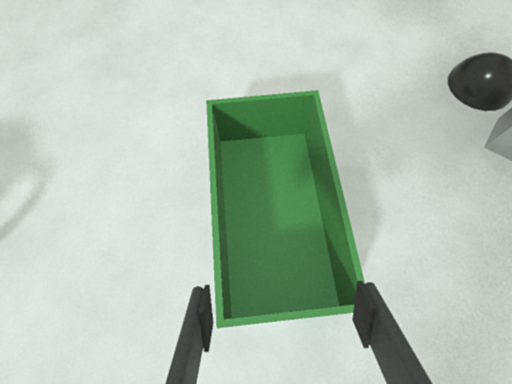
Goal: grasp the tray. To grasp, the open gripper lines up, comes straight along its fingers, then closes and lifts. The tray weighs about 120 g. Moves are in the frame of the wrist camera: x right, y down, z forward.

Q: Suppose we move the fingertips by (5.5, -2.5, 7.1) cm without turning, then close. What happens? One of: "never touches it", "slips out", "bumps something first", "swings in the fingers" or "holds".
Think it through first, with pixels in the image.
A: Open fingertips: (310, 225) and (400, 223)
Their height above the table: 3.5 cm
Way in: clear.
The fingers overlap it by 3.1 cm from their tips.
Width at the pads: 0.6 cm
Once gripped, the pads press on it head-on.
Weight: about 120 g
Center of mass: (273, 206)
The pads can hold that.
Answer: holds

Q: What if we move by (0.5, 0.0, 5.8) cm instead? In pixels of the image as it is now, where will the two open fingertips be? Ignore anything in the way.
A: (235, 267) and (331, 265)

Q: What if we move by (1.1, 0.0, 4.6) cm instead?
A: (243, 273) and (347, 270)

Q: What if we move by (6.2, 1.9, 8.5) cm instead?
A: (316, 284) and (400, 281)

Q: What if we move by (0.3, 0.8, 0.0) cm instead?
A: (219, 323) and (361, 319)
